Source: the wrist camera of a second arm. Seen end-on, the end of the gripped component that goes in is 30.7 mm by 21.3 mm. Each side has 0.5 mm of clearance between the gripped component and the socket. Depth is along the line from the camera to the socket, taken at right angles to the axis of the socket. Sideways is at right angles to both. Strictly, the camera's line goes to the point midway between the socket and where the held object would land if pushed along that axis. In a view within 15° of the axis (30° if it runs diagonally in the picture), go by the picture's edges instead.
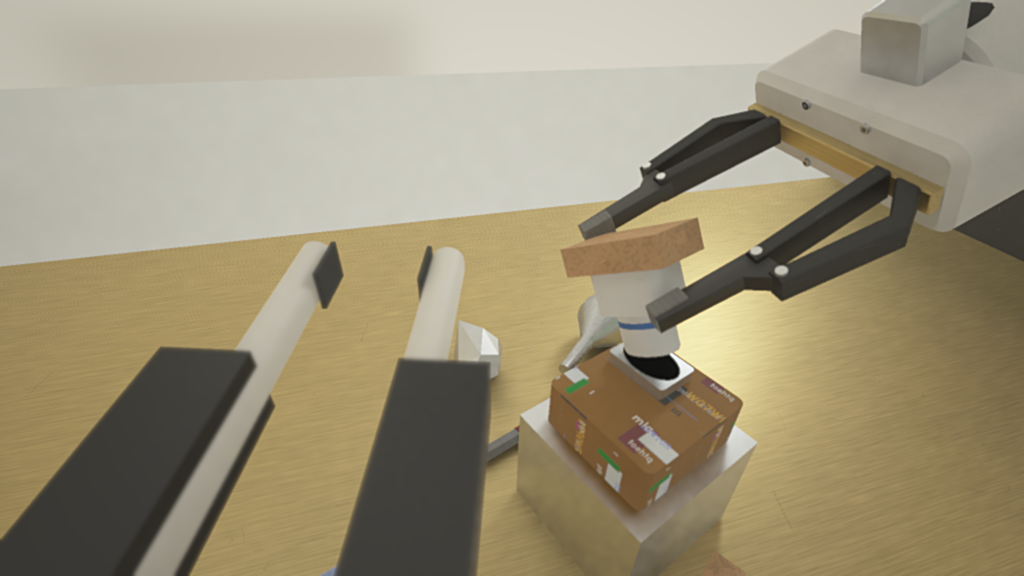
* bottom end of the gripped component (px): (652, 349)
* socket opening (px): (651, 359)
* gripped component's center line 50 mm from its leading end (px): (629, 253)
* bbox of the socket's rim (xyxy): [624, 341, 679, 380]
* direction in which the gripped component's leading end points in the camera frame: [0.26, 0.95, 0.15]
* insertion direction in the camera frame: [-0.03, 0.82, 0.57]
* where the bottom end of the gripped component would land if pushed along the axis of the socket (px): (649, 360)
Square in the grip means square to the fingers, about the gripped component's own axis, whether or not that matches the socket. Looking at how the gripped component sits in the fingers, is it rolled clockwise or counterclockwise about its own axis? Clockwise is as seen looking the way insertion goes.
counterclockwise
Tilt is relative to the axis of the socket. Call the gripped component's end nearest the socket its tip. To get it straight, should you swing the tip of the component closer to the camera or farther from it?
farther
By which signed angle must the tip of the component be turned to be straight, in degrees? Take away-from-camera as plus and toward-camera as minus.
+18°
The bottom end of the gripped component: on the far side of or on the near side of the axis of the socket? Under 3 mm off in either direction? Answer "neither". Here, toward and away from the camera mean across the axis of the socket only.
neither
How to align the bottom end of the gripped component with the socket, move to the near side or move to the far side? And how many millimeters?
0 mm
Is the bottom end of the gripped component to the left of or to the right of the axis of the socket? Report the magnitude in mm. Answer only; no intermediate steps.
left, 1 mm
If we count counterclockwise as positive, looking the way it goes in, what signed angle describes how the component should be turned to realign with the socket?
-6°
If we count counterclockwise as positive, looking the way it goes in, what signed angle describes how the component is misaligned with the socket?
6°
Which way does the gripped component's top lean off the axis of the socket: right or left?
left
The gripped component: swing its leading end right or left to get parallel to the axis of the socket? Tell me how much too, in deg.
left, 25 degrees
